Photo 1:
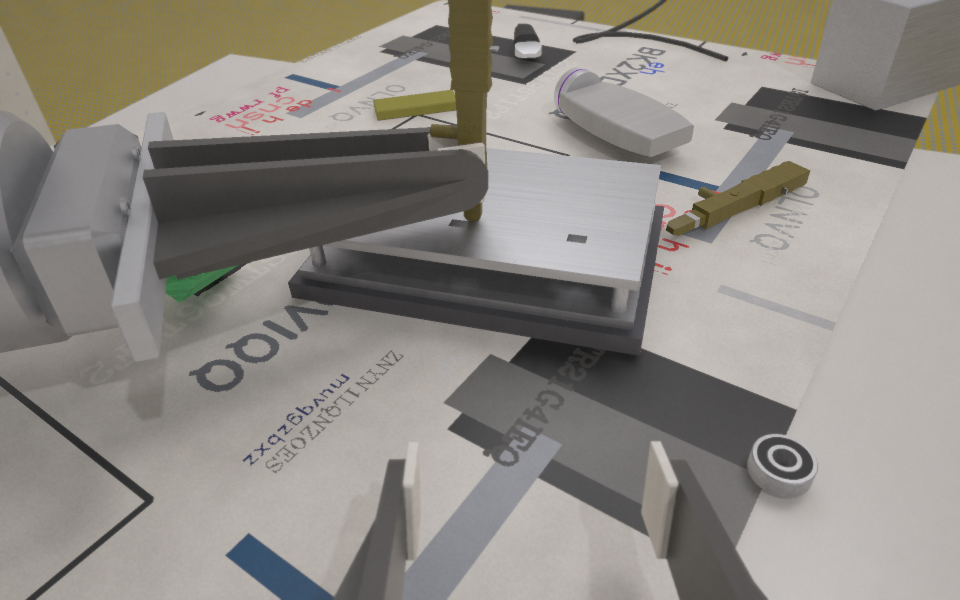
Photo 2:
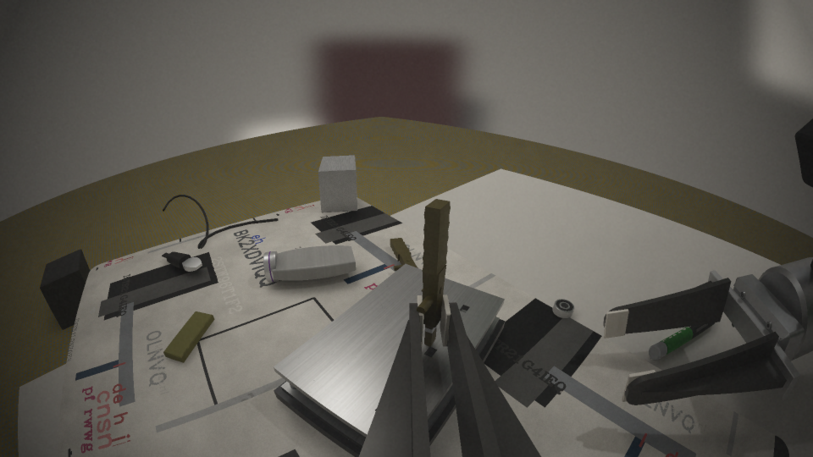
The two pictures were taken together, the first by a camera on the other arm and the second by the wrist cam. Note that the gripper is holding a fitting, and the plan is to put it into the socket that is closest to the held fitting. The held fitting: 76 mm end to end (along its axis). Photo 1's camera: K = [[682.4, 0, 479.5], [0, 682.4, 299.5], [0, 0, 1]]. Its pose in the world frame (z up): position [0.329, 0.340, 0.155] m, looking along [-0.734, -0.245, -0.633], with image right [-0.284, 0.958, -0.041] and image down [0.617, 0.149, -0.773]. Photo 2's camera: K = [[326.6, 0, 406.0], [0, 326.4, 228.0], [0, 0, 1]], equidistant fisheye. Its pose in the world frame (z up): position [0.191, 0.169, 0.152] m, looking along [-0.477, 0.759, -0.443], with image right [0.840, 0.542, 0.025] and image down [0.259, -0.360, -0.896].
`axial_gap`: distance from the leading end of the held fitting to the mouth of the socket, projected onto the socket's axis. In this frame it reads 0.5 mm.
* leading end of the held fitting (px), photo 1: [473, 219]
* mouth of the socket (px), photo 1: [458, 223]
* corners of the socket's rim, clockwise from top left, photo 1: [452, 219], [469, 221], [465, 228], [448, 225]
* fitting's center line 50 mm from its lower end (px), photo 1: [471, 75]
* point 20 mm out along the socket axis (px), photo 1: [455, 171]
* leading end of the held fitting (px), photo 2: [429, 343]
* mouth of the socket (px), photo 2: [430, 351]
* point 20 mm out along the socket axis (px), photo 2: [433, 323]
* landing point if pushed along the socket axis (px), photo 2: [429, 344]
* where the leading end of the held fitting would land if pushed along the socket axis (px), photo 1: [473, 220]

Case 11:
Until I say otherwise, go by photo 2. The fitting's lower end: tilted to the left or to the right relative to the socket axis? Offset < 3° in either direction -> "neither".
neither

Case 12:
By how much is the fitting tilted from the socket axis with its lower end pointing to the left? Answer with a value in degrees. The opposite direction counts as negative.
-1.3

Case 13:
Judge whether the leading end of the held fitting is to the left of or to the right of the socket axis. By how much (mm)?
left, 1 mm

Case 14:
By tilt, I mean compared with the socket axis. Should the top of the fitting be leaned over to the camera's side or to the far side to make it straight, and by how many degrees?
To the camera's side, 2.3 degrees.

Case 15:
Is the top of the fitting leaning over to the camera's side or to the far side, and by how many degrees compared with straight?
To the far side, 2.3 degrees.

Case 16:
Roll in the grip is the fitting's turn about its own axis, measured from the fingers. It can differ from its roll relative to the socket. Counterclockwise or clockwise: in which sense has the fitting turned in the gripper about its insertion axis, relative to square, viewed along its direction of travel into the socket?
Clockwise

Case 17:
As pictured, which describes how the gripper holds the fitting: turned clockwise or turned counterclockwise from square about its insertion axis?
It's held turned clockwise from square.

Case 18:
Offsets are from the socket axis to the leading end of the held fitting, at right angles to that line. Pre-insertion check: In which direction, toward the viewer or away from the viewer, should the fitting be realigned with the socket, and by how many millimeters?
Toward the viewer, 5 mm

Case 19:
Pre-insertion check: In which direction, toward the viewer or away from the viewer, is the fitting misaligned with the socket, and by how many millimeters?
Away from the viewer, 5 mm

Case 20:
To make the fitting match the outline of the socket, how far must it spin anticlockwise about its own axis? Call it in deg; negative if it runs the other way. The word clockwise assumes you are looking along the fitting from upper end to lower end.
-5.2
